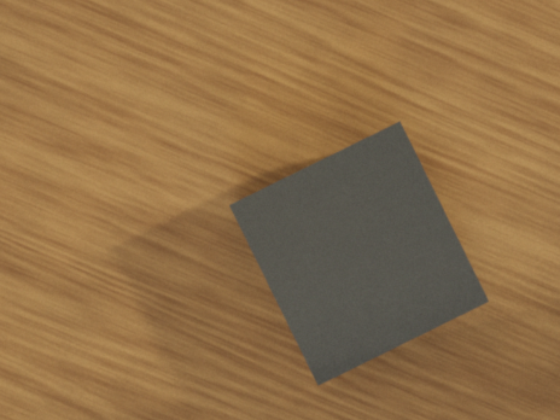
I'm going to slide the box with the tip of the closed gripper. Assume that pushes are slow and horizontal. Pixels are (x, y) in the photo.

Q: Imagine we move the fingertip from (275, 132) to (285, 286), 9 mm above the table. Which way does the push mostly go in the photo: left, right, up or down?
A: down

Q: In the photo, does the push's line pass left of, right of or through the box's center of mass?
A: Left of it

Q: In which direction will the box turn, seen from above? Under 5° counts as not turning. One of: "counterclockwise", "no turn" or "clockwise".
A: counterclockwise
